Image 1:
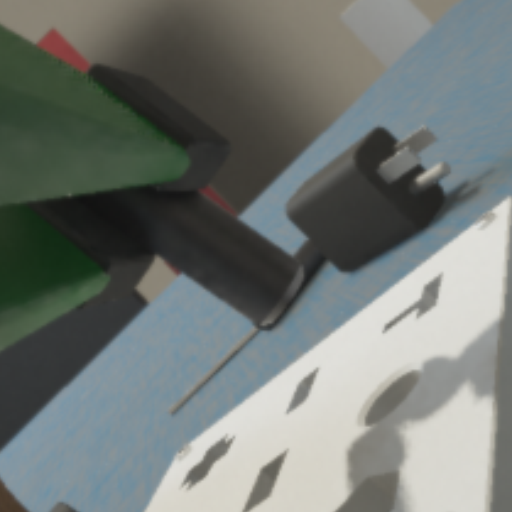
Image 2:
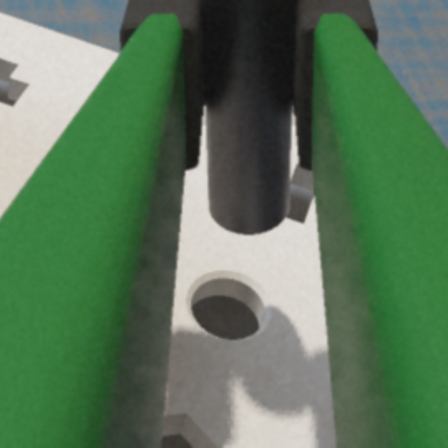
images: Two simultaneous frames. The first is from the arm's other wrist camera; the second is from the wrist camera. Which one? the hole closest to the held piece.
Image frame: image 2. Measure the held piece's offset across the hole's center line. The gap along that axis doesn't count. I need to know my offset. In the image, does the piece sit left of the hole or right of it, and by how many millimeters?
Left of it, 1 mm
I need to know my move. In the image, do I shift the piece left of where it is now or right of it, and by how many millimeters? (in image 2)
Right of it, 1 mm
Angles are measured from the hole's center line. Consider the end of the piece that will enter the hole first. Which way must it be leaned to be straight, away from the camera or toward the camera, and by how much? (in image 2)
Toward the camera, 2°
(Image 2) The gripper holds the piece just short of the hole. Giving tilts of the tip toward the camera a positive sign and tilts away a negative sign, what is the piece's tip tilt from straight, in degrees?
-2°
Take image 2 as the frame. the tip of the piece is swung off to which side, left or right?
right
